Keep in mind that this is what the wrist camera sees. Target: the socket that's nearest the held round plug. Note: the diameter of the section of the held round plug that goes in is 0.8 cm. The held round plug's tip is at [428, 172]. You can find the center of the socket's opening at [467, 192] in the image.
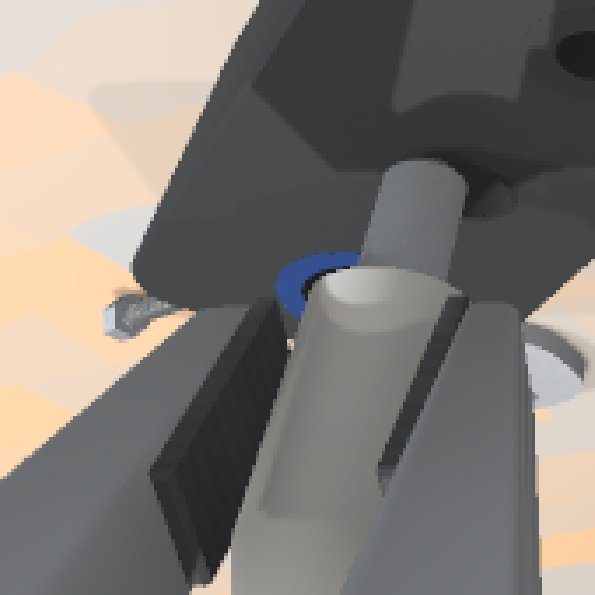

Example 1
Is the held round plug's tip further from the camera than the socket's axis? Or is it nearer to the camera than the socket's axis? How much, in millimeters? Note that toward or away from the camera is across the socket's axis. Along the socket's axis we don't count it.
3.9 mm nearer
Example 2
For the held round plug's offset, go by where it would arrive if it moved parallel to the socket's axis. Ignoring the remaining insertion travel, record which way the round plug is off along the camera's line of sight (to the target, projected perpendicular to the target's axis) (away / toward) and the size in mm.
Toward, 3.9 mm
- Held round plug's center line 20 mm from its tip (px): [375, 372]
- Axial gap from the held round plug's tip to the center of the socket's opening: 1.1 mm
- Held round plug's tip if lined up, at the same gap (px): [464, 202]
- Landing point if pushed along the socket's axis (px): [431, 163]
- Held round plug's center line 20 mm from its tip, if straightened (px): [373, 368]
